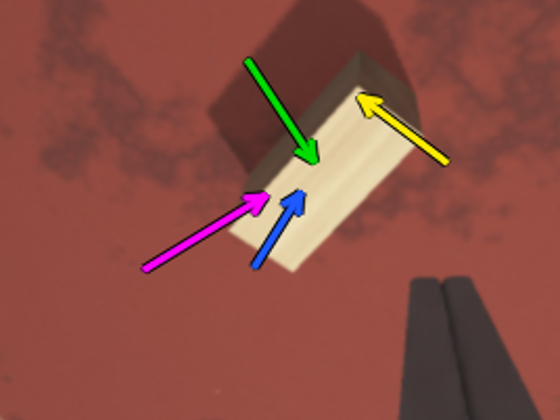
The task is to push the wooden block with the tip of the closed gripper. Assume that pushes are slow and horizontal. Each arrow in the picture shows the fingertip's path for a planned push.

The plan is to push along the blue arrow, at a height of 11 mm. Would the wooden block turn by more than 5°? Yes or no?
No
